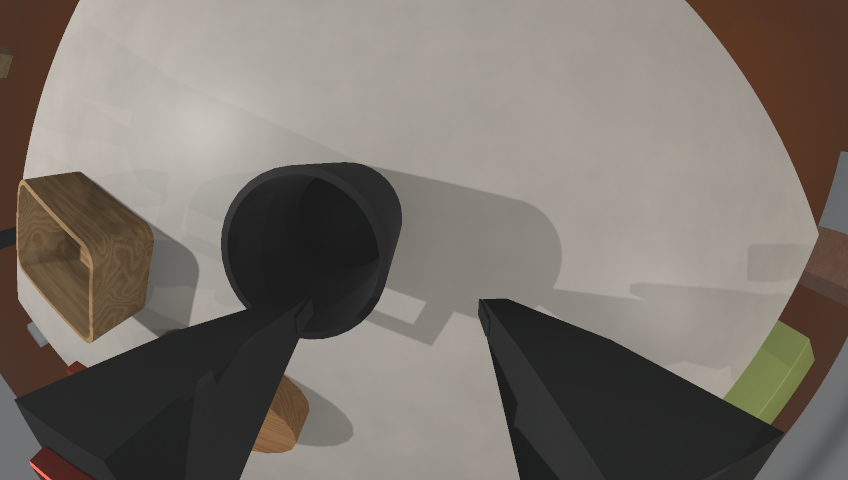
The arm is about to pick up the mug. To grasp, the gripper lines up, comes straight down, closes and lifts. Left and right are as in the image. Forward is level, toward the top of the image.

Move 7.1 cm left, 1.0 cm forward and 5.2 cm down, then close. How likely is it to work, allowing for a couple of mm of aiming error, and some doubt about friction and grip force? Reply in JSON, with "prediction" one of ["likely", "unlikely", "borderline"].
{"prediction": "likely"}

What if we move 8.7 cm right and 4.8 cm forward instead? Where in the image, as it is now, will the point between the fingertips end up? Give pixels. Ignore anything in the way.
(631, 178)

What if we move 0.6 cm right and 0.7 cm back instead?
(410, 325)

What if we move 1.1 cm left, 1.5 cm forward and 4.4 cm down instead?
(376, 238)

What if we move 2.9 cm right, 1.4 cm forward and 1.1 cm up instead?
(481, 282)

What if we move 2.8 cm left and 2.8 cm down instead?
(335, 279)

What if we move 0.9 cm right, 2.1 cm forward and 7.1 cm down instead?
(420, 215)

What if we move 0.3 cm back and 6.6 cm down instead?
(403, 261)

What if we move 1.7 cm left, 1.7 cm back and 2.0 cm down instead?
(358, 323)
